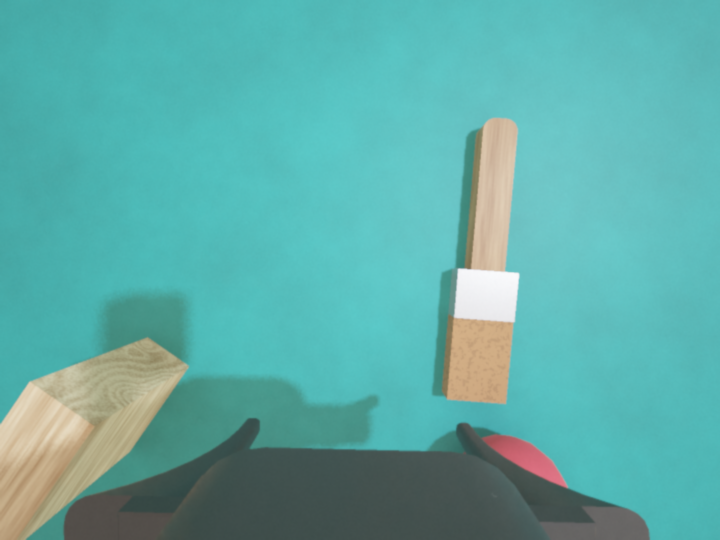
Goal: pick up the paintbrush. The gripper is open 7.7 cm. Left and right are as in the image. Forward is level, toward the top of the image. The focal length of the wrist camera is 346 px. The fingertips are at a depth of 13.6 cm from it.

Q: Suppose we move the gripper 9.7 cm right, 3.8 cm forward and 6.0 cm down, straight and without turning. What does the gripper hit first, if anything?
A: The paintbrush

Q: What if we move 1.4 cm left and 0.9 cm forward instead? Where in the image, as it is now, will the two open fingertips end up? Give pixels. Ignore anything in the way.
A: (224, 403) and (420, 408)

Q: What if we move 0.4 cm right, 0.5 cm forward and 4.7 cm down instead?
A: (293, 372) and (439, 376)
